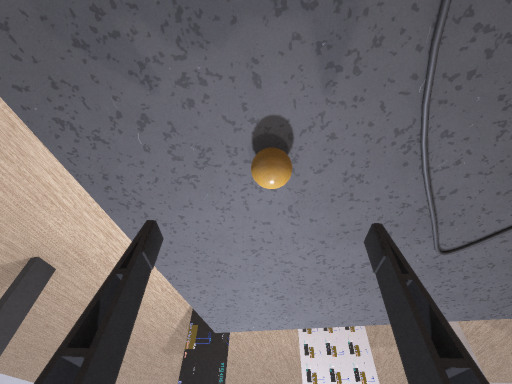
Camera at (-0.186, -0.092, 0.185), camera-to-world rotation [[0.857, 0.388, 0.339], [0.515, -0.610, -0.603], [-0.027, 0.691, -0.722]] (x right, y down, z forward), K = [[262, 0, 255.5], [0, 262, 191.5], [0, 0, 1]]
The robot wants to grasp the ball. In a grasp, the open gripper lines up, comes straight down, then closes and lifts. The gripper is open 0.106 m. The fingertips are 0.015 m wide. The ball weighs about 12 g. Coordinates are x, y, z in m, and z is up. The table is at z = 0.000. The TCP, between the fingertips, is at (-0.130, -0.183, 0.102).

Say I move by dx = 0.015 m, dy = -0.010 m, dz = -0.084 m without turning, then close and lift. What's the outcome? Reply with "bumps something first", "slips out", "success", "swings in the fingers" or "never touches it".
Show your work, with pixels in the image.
Open fingertips: (205, 157) and (341, 158)
Their height above the table: 0.018 m
Way in: clear.
The fingers overlap it by 0.015 m from their tips.
Width at the pads: 0.031 m
Once gripped, the pads press on it about 20° from head-on.
Weight: about 12 g
Center of mass: (271, 168), 0.010 m horizontally from the middle of where it's gripped
The pads can hold that.
Answer: success

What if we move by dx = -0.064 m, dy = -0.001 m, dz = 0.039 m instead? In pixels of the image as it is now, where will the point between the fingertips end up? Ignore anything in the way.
(90, 262)

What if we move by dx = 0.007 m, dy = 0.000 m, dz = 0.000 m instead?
(273, 235)

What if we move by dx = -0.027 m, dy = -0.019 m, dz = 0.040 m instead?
(180, 310)

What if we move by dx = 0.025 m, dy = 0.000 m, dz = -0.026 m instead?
(297, 210)
